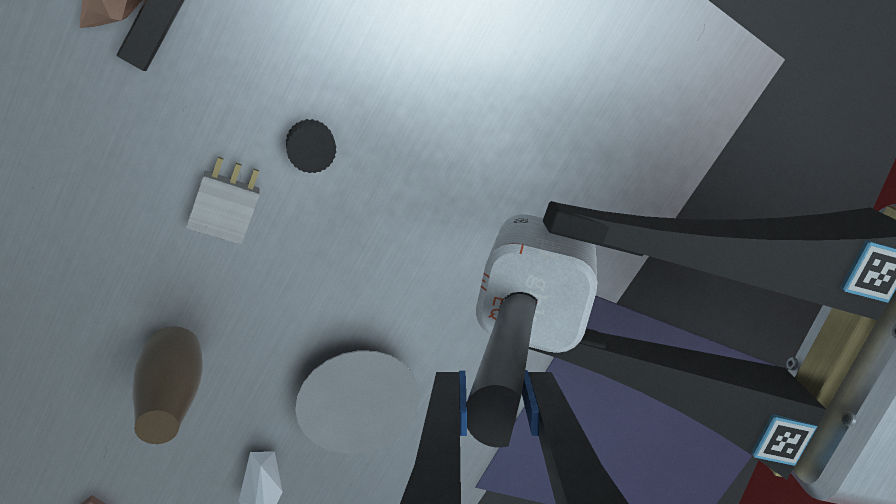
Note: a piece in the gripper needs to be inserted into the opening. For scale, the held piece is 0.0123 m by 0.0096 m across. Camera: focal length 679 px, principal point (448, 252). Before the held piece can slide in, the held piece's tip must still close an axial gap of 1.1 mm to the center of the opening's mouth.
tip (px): (520, 314)
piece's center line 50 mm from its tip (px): (507, 370)
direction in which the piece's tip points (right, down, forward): [0.16, -0.16, 0.97]
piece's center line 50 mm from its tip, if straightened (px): (500, 404)
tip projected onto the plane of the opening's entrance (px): (520, 312)

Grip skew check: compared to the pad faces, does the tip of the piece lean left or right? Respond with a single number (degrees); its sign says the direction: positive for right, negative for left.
9

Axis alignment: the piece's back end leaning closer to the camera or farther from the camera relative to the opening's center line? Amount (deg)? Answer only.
closer, 10°
